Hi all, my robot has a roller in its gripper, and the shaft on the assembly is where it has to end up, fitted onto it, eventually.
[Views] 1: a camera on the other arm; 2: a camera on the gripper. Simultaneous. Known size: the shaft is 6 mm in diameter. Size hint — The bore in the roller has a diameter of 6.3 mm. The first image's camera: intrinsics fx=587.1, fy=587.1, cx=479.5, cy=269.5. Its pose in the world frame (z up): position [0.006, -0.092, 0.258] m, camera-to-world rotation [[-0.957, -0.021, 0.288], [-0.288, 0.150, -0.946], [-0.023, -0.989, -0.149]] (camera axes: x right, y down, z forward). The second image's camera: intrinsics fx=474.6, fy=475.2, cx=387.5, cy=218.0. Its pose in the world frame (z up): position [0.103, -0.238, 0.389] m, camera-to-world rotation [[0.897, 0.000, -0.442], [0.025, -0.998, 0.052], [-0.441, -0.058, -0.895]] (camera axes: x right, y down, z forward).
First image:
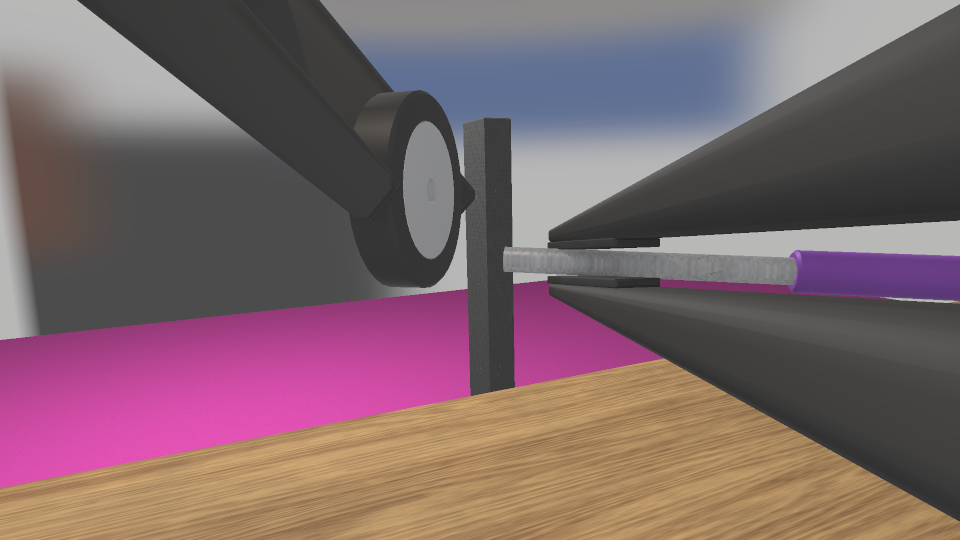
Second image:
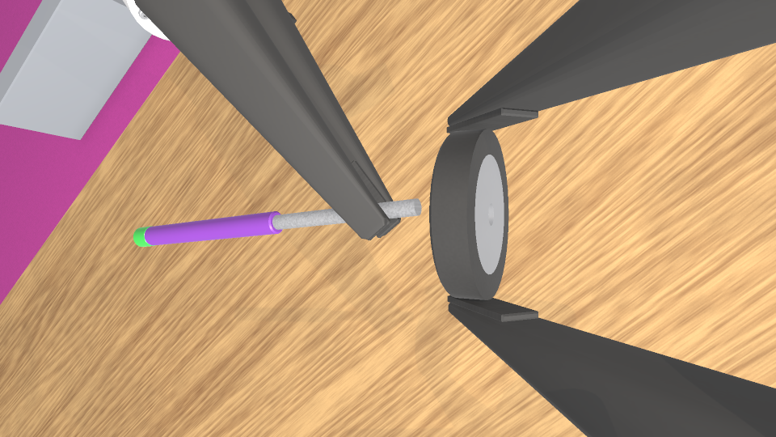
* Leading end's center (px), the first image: (431, 191)
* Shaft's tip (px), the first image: (505, 259)
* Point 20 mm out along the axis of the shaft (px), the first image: (423, 255)
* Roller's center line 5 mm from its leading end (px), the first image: (412, 191)
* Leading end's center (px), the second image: (457, 214)
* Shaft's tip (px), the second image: (417, 207)
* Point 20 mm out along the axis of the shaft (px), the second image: (474, 200)
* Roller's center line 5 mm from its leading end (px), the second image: (474, 214)
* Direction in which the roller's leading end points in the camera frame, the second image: [-0.90, 0.00, 0.44]
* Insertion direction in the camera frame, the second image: [-0.88, 0.09, 0.47]
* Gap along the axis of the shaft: 19.6 mm
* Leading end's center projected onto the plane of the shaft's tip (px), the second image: (398, 220)
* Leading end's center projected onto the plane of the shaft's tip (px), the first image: (510, 192)

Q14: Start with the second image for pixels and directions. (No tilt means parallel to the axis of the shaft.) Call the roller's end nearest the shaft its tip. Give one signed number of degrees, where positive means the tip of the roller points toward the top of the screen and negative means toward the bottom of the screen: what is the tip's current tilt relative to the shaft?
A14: 5

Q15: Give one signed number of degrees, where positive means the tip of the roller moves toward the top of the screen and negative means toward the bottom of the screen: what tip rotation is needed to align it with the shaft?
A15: -5

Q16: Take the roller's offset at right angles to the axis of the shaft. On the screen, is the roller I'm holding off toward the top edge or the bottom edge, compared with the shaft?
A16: bottom

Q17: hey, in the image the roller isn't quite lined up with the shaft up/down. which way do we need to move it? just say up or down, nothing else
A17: up

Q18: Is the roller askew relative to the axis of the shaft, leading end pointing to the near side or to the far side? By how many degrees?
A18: Near side, 2 degrees

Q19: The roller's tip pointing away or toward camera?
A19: toward

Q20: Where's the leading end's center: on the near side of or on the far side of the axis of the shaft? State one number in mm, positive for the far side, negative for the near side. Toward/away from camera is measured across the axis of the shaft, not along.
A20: -16.0

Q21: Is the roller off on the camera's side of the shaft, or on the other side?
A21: the camera's side

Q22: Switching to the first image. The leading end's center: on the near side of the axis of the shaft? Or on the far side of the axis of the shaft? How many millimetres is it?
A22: Far side, 4.1 mm

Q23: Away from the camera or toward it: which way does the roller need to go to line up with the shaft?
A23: toward
